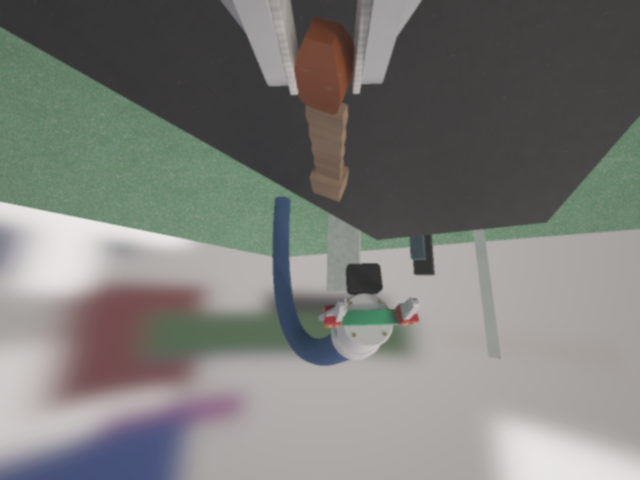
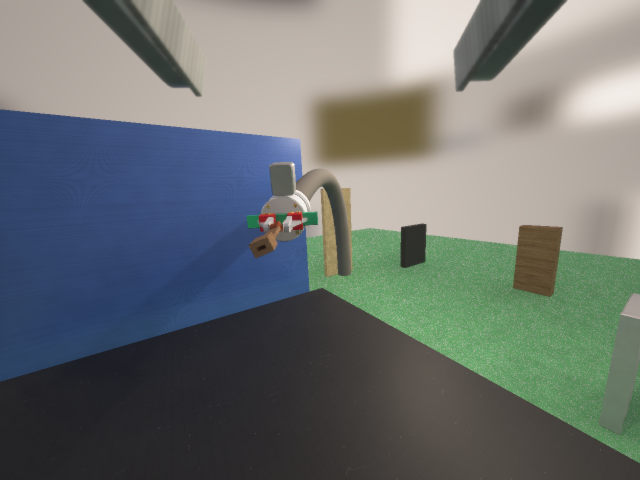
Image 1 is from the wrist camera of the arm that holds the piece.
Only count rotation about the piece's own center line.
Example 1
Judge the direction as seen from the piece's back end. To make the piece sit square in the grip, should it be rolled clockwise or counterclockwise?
counterclockwise
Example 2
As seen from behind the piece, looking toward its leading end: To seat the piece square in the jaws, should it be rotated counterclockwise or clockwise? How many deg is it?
counterclockwise, 20°
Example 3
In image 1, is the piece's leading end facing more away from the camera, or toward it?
away
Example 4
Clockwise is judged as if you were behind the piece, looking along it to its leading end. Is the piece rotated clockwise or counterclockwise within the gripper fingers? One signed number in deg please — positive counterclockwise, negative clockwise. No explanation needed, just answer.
-20
